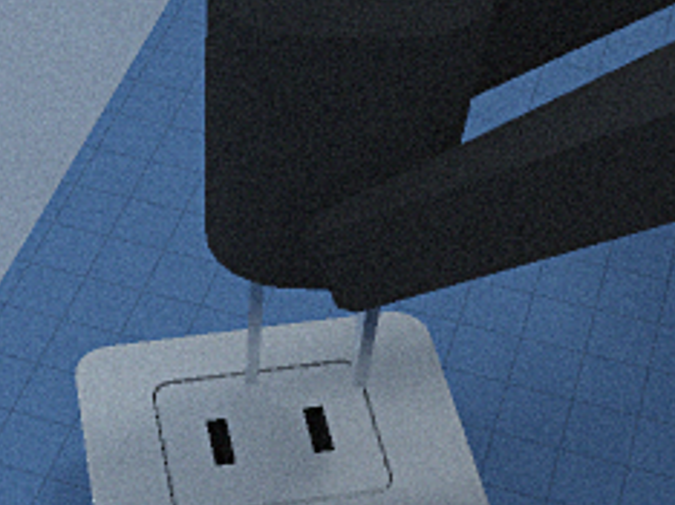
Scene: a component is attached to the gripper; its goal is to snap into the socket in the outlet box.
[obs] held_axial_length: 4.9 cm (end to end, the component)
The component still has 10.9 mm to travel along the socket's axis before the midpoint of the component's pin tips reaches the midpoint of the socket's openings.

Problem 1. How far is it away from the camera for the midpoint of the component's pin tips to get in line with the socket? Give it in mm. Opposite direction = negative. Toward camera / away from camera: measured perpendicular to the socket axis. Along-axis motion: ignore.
-1.5
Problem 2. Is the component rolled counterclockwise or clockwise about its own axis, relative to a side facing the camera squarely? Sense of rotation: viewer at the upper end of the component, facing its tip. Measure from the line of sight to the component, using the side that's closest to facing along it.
Counterclockwise
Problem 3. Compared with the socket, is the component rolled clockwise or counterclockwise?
Clockwise
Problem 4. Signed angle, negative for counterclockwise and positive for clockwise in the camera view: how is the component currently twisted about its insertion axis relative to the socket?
12°
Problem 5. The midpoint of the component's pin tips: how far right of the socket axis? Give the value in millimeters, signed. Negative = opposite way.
3.5
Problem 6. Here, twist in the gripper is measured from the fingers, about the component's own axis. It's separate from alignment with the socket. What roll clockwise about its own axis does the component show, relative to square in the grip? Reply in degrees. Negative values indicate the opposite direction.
12
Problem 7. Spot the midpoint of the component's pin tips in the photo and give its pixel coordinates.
[305, 368]
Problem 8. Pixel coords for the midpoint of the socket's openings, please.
[269, 435]
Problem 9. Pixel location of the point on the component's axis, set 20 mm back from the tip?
[320, 232]
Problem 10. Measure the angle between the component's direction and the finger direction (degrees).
66
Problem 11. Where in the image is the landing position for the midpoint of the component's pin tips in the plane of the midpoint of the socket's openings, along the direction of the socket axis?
[298, 428]
